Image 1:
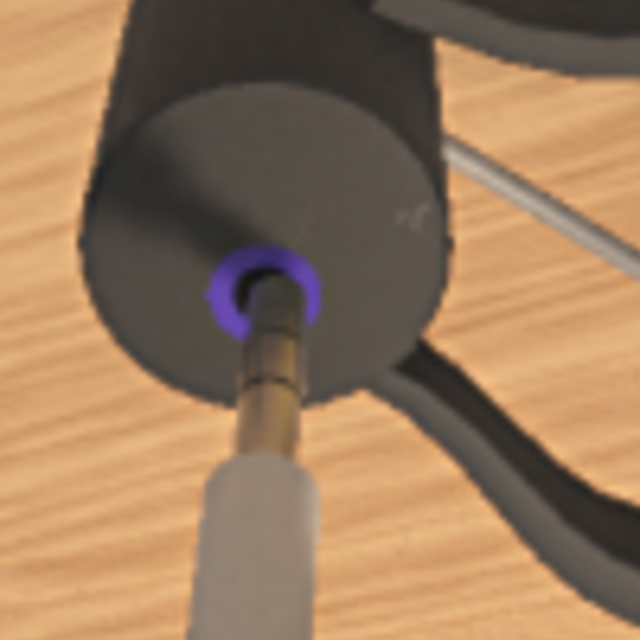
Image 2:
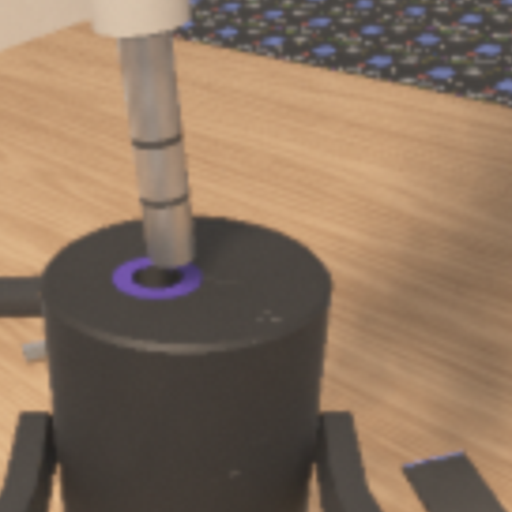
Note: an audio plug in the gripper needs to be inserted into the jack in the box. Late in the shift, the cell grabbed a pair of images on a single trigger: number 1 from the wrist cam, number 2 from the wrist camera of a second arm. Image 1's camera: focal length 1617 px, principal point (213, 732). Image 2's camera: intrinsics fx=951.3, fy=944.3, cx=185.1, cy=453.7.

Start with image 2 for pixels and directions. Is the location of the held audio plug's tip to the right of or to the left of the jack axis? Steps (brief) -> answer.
Tip at (173, 262), jack at (157, 277)
Gap along the axis ≈ 2.7 mm
Pushed straight in, it lands at (173, 280)
Its miss has a component of 15.8 px right
Scale that way ≈ 7.48 px/mm
Offset = 15.8 / 7.48 = 2.1 mm
Answer: right
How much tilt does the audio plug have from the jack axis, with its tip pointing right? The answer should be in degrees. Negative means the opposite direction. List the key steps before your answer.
Tip at (173, 262)
30 mm back along its center line: (142, 22)
If it were straight, that would be at (172, 19)
The difference has a component of 30.2 px left
At about 8.91 px/mm, that's 30.2 / 8.91 = 3.4 mm
Its rear end leans asin(3.4 / 30) = 7° that way, so its tip points right
Answer: 7
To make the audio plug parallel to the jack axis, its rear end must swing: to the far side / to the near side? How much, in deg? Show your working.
Tip at (173, 262)
30 mm back along its center line: (142, 22)
If it were straight, that would be at (172, 19)
The difference has a component of 0.9 px to the near side
At about 2.19 px/mm, that's 0.9 / 2.19 = 0.4 mm
Its rear end leans asin(0.4 / 30) = 1° that way, so its tip points to the far side
Answer: far side, 1°
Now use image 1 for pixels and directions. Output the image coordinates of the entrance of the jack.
(264, 295)
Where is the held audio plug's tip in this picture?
(279, 295)
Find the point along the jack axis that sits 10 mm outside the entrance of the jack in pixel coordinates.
(261, 347)
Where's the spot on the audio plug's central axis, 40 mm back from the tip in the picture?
(255, 574)
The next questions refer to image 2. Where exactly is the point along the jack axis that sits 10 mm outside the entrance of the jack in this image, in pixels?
(156, 206)
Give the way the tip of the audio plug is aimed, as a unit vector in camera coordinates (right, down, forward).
[0.11, 0.78, 0.62]
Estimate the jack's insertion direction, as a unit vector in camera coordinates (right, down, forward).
[0.00, 0.79, 0.61]
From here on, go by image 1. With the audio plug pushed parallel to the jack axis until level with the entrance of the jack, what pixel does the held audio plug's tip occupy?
(280, 281)
